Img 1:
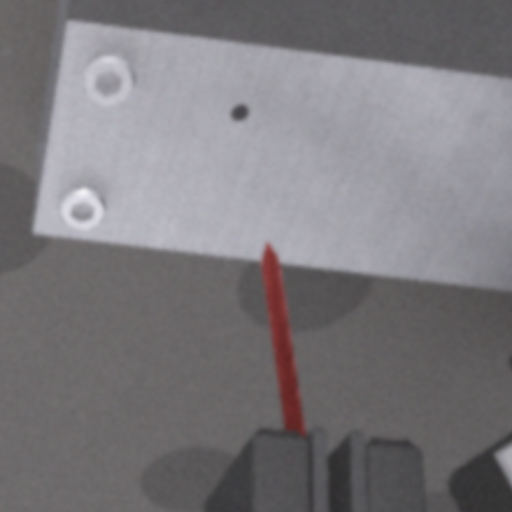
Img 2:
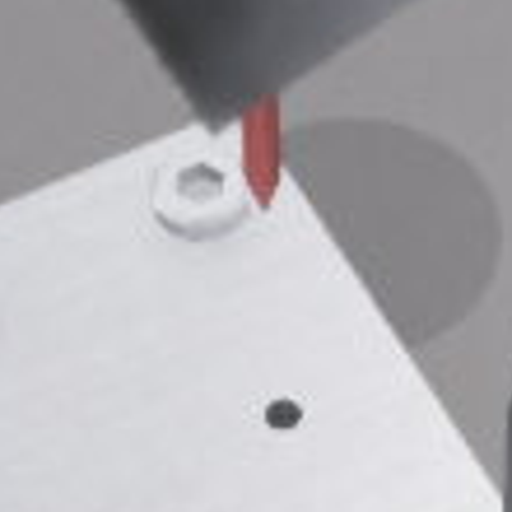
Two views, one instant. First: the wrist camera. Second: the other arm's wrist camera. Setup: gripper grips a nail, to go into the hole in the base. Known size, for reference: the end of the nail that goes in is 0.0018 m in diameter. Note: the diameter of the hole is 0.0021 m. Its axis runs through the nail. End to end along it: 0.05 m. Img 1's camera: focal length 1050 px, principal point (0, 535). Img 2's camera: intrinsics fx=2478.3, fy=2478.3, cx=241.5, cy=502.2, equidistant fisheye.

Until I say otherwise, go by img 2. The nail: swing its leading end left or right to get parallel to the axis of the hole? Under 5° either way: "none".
none
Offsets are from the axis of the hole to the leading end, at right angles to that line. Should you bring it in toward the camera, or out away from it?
Out away from it
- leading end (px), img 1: (267, 242)
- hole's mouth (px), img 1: (239, 113)
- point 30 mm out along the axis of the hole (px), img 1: (264, 289)
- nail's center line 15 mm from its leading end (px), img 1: (282, 344)
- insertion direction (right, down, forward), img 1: [0.05, -0.81, 0.58]
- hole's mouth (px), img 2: (283, 414)
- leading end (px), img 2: (264, 210)
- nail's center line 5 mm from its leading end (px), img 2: (261, 146)
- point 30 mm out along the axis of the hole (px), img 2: (265, 64)
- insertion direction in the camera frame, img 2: [0.04, 0.51, 0.86]
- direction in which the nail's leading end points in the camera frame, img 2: [0.04, 0.51, 0.86]
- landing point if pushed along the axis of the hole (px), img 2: (277, 442)
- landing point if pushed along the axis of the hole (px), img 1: (249, 123)
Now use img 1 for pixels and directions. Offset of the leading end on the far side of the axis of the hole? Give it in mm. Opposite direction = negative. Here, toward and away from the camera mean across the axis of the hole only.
1.6
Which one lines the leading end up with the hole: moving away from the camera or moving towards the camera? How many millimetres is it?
1.6 mm towards
